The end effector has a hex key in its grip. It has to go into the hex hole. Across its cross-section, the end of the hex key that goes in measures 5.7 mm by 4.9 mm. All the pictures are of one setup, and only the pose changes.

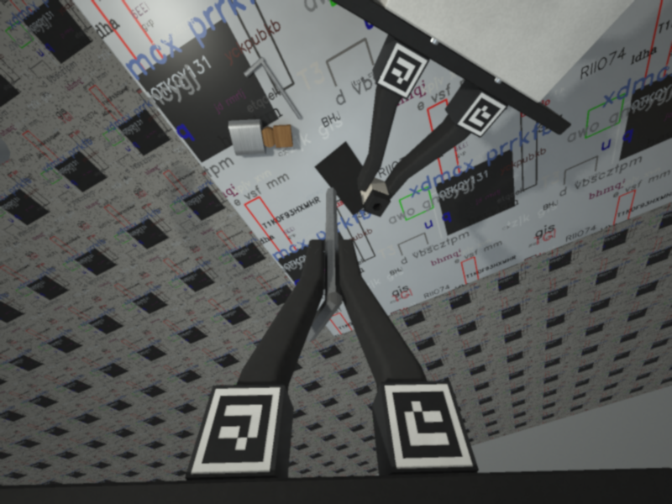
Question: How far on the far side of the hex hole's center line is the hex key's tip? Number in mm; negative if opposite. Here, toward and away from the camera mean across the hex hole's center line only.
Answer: -17.3
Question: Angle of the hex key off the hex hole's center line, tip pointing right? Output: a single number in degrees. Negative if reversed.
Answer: 0

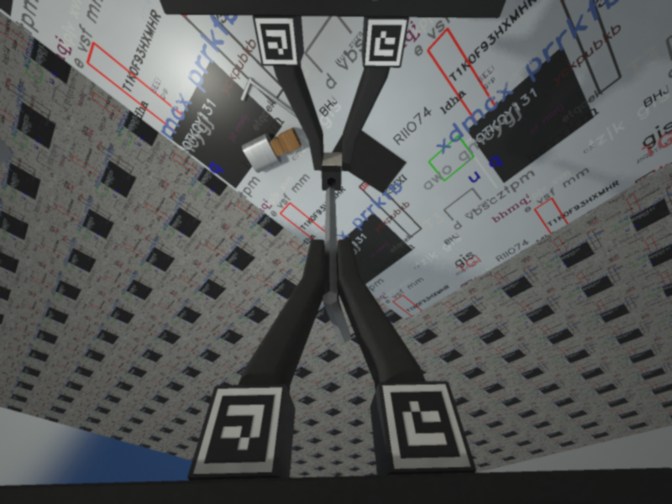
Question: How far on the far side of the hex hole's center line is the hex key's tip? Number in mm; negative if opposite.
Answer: -0.1
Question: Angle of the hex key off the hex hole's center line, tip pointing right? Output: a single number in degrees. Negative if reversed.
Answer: -3

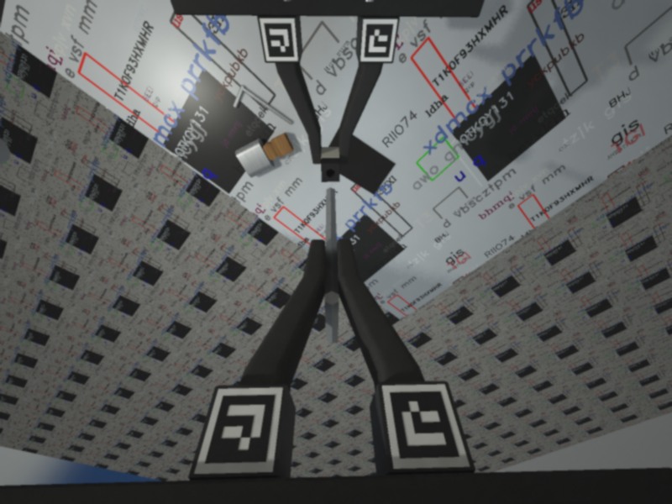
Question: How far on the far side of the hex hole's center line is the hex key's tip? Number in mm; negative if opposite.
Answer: 0.0
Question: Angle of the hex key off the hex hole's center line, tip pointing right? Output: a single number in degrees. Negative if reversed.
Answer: 0

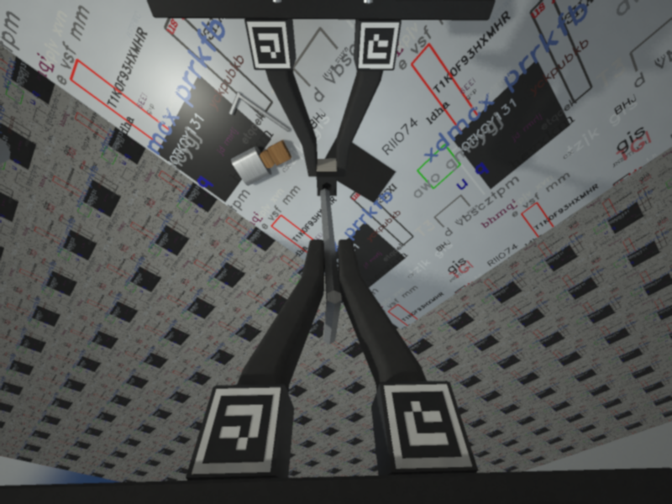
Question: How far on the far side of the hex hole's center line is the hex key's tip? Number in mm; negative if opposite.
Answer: 0.4
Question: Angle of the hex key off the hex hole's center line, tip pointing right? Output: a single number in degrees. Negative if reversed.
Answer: -3

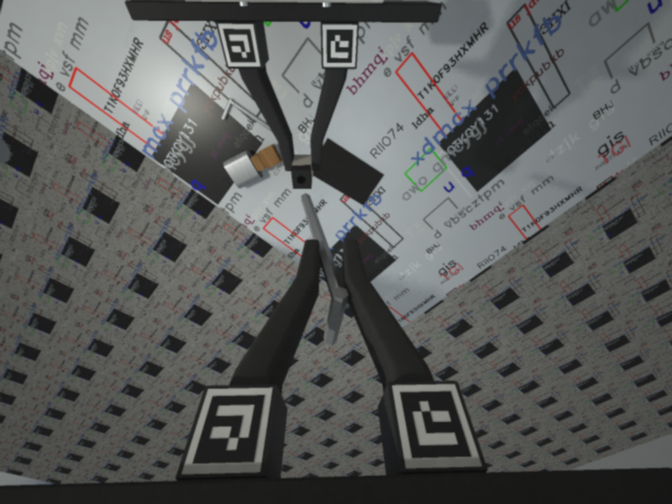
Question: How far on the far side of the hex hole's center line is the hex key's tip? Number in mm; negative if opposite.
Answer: 1.3
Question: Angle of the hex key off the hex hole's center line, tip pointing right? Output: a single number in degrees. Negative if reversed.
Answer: -13

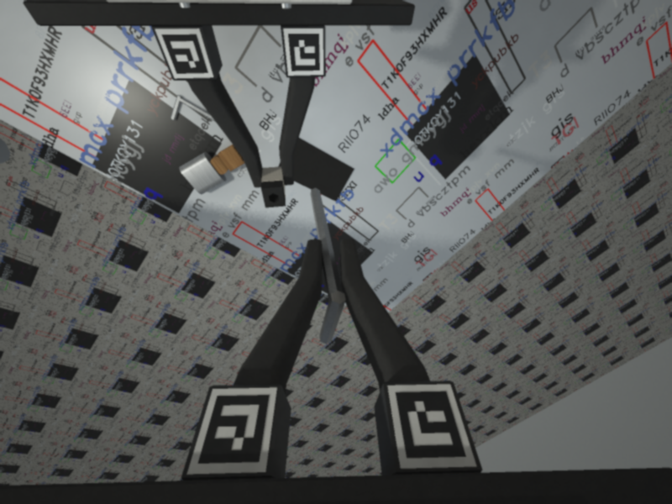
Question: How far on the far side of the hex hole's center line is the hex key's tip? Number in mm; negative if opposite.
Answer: -2.9
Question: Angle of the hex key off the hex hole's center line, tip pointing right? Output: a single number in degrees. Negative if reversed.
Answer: 0

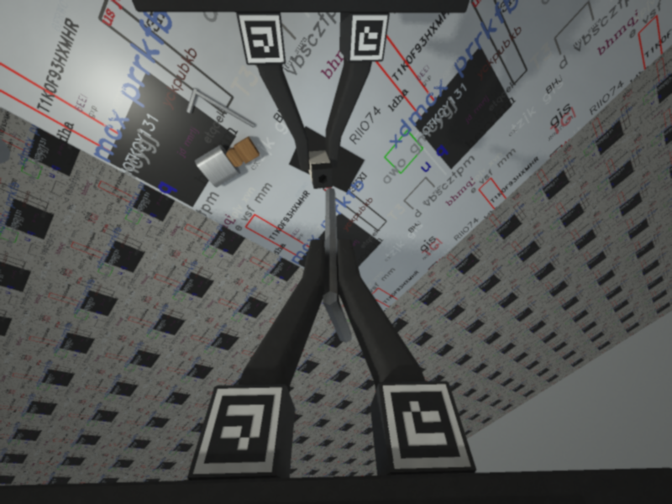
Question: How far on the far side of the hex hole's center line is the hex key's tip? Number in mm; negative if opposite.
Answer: 1.7
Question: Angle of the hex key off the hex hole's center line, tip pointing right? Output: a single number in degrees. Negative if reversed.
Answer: 10

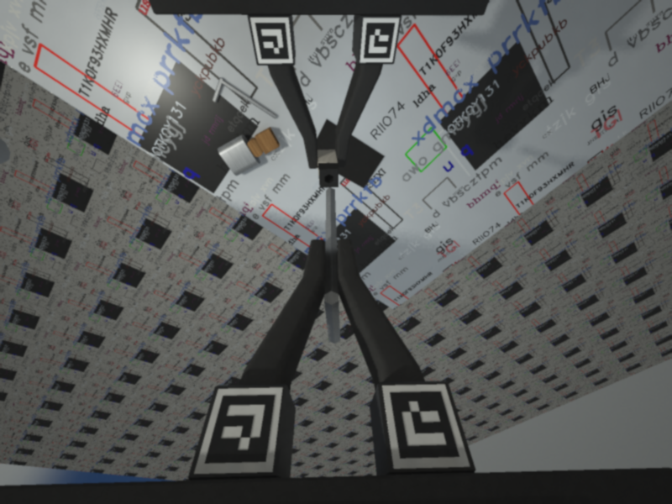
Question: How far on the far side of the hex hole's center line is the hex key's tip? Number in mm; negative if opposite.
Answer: 0.0
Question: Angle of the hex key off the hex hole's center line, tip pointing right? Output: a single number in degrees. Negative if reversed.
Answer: 4
